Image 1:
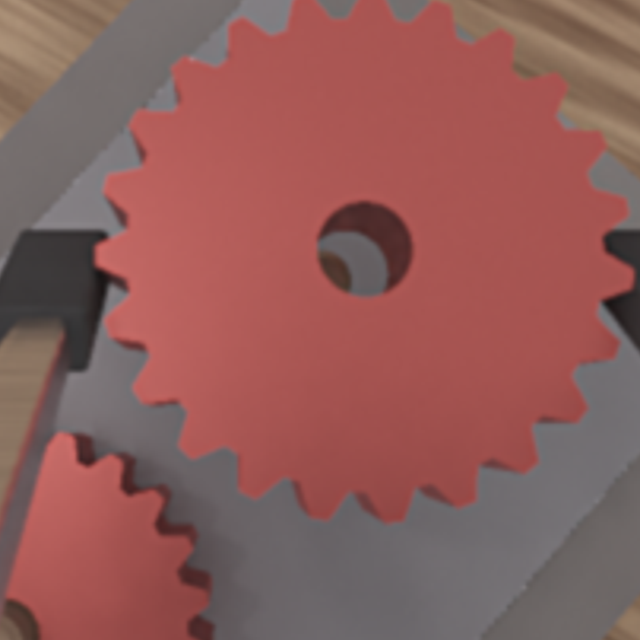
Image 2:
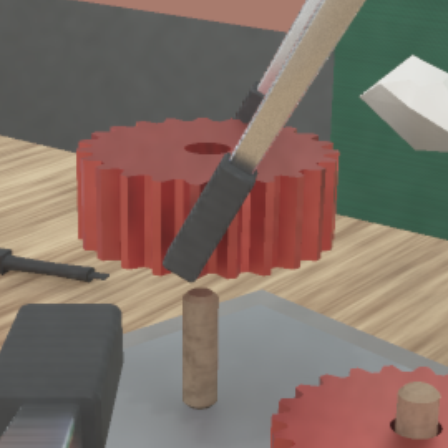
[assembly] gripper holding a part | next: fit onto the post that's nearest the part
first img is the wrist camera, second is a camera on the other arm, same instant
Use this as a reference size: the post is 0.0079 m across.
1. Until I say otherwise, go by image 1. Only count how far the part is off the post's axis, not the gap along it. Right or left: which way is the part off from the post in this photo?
It's off to the right.
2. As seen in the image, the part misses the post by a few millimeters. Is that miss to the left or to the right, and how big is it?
To the right, 2 mm
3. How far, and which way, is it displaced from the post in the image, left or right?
2 mm right
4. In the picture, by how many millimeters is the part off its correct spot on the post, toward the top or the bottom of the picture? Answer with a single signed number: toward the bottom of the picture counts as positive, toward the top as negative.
+1 mm
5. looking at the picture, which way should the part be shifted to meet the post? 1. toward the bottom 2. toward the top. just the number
2
